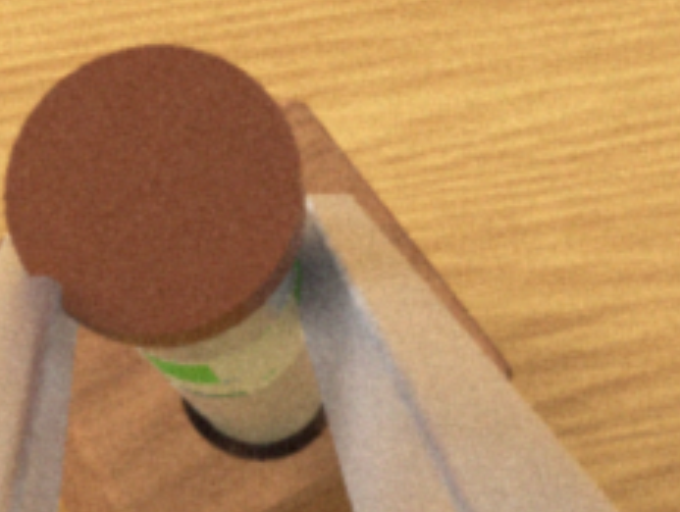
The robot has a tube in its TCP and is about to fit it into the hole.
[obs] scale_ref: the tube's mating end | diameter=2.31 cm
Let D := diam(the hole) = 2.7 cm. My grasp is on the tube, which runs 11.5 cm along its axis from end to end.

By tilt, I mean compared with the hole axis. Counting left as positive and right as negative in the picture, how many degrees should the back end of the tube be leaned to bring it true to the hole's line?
-6°
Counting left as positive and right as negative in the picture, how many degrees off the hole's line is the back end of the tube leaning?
6°
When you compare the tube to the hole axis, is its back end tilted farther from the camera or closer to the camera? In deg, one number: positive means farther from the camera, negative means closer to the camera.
-18
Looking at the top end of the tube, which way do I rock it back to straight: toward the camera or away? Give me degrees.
Away from the camera, 18°
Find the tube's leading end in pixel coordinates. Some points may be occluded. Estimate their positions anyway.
[259, 375]
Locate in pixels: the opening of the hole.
[257, 388]
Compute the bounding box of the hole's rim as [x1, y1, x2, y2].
[180, 319, 335, 460]
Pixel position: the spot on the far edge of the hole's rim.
[270, 320]
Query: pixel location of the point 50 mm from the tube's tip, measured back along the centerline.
[227, 320]
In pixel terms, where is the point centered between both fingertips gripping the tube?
[188, 254]
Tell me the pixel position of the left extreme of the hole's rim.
[181, 373]
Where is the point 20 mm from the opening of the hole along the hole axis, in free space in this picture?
[267, 336]
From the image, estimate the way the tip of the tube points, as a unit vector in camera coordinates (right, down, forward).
[0.17, 0.24, 0.96]
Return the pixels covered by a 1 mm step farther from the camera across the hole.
5.3
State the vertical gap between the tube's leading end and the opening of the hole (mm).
4.5 mm
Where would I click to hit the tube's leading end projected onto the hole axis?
[259, 377]
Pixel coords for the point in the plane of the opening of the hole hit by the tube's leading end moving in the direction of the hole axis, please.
[257, 386]
